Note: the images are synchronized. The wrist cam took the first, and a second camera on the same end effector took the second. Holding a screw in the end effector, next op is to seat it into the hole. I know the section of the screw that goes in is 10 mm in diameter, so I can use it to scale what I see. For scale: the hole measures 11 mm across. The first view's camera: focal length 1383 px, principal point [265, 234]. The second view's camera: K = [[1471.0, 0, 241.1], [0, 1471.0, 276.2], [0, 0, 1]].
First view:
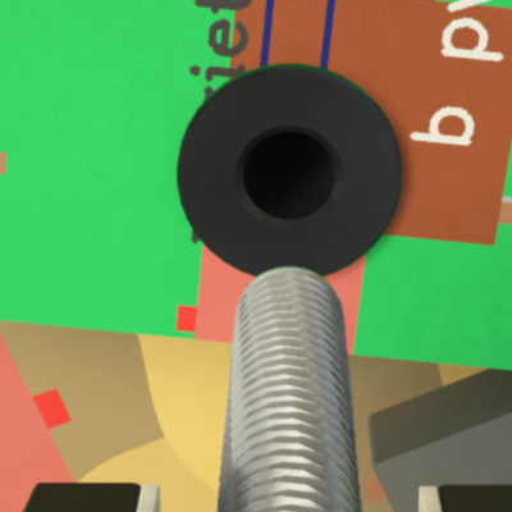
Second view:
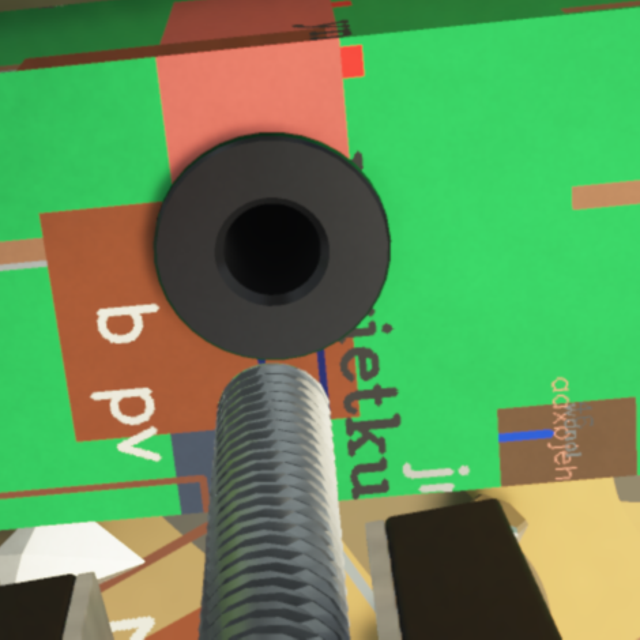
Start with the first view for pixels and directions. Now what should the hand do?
It's lined up and straight, so guide it straight in.
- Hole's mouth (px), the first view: [289, 178]
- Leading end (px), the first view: [289, 314]
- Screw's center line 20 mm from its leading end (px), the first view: [289, 418]
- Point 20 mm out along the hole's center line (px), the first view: [289, 237]
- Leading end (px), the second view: [273, 412]
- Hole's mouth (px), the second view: [272, 252]
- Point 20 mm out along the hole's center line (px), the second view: [272, 319]
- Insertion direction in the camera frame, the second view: [0.02, -0.35, 0.94]
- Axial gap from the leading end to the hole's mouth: 40.7 mm
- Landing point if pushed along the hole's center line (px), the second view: [271, 254]
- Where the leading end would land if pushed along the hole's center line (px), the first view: [289, 177]
